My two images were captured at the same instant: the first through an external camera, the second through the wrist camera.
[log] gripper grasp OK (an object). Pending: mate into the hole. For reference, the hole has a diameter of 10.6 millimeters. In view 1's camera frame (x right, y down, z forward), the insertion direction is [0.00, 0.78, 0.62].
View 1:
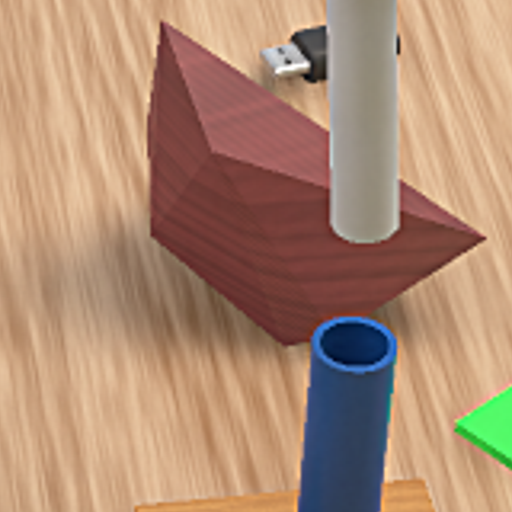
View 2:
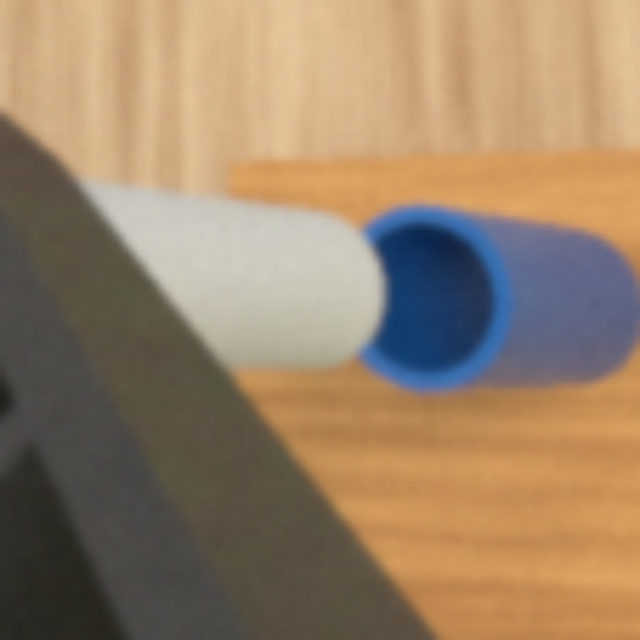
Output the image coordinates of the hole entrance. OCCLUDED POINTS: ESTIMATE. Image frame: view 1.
(354, 344)
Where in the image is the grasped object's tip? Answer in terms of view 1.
(365, 222)
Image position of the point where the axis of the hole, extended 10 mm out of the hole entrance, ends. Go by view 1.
(359, 293)
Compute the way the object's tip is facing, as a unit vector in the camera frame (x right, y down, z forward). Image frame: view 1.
[0.09, 0.78, 0.62]
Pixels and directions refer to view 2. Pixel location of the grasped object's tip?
(312, 289)
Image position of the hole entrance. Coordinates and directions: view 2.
(423, 296)
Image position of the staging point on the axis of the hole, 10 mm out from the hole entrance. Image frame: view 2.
(380, 294)
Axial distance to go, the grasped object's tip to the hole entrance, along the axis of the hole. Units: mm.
24 mm
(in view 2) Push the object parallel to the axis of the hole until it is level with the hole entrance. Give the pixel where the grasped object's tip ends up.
(420, 296)
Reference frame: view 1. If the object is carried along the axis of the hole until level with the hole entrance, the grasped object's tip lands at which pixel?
(353, 344)
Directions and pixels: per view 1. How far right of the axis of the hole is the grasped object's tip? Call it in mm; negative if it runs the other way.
0
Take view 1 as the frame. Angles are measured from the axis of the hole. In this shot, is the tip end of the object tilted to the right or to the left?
It's tilted to the right.
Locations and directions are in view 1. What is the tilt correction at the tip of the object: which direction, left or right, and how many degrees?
Left, 5.0°
